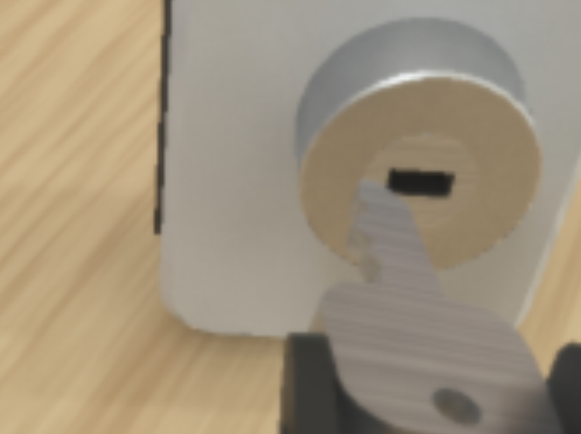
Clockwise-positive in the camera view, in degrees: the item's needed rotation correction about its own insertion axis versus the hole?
-11.7°
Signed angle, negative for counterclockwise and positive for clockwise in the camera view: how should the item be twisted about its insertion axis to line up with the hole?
-11.7°
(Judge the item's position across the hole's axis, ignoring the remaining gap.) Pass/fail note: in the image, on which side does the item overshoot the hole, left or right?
Left
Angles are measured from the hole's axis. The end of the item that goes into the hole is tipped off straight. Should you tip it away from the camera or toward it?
toward
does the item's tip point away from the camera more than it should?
yes
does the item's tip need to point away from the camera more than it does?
no
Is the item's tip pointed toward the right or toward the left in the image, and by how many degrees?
Toward the left, 6.7°
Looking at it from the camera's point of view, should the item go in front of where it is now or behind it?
behind
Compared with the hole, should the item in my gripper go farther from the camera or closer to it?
It should go farther from the camera.
